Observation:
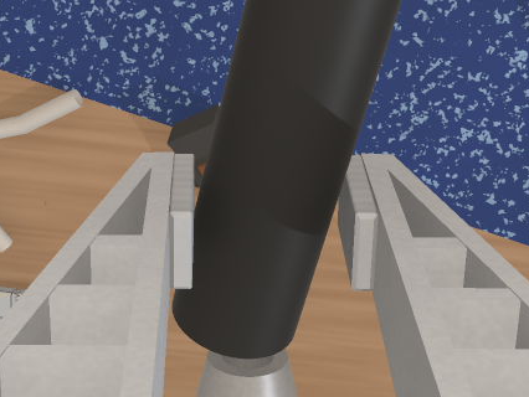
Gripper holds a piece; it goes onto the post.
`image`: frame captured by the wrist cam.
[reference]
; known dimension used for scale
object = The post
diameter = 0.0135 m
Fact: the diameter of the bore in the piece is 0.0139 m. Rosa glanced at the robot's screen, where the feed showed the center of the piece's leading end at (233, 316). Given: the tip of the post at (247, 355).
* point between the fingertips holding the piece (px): (266, 188)
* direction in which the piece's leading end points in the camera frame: [-0.19, 0.80, 0.56]
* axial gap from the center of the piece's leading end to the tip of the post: 5.7 mm
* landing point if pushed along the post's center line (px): (232, 355)
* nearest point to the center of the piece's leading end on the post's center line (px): (248, 316)
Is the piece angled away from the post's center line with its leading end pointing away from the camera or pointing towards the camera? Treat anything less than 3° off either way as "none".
away
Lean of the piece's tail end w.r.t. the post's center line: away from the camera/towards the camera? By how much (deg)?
11° towards
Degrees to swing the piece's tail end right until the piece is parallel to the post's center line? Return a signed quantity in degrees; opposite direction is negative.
-12
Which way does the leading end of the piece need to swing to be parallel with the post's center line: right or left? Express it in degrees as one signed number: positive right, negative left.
12
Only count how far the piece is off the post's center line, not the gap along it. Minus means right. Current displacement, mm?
1.9 mm
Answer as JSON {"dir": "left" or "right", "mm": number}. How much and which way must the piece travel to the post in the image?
{"dir": "right", "mm": 1.9}
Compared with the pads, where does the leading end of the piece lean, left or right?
left
